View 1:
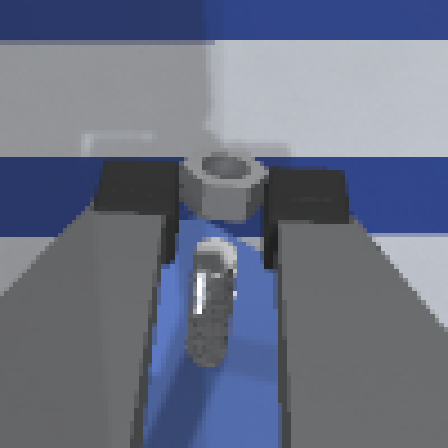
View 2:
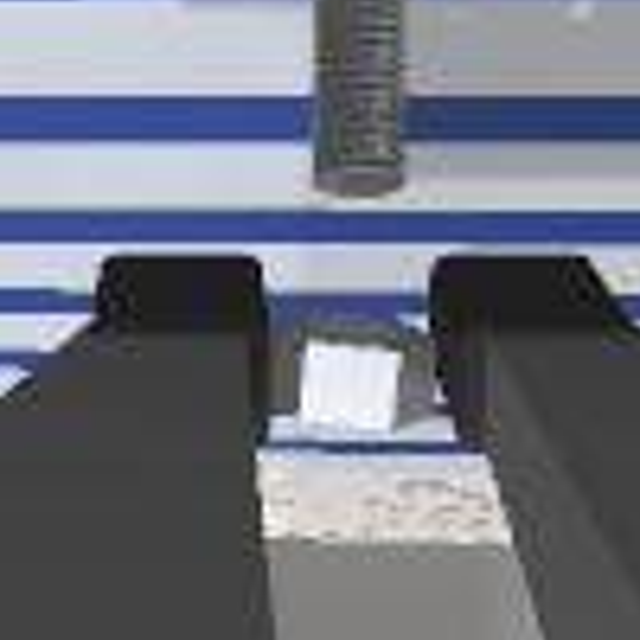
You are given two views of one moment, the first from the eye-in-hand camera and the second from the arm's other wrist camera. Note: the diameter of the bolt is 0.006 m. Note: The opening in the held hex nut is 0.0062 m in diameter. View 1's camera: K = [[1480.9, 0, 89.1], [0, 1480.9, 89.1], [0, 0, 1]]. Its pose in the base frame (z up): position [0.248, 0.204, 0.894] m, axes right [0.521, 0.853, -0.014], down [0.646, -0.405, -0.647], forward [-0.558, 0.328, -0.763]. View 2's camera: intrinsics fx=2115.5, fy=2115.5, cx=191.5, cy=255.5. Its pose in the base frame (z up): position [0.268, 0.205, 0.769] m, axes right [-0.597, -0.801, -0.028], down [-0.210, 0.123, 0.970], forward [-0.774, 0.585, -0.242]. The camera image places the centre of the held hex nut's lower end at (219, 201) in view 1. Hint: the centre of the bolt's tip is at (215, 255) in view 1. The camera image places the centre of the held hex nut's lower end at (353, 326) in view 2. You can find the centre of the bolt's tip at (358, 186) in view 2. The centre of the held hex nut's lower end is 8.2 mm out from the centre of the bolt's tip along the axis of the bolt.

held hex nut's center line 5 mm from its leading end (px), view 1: (225, 167)
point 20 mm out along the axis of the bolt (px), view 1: (224, 161)
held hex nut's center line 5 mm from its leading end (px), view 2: (344, 405)
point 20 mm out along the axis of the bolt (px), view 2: (355, 513)
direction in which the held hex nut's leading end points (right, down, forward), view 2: [0.09, -0.98, -0.17]
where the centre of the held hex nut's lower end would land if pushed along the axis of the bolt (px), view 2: (354, 198)
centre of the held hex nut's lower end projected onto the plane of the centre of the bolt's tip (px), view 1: (216, 238)
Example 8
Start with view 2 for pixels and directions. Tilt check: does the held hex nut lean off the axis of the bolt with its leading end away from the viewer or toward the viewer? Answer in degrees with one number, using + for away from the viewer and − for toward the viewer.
-23
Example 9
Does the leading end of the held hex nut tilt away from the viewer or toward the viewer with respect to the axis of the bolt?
toward
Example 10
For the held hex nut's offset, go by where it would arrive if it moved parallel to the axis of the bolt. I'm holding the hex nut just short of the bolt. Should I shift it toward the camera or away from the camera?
I should shift it toward the camera.
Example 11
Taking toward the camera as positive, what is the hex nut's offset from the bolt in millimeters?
-2.6 mm
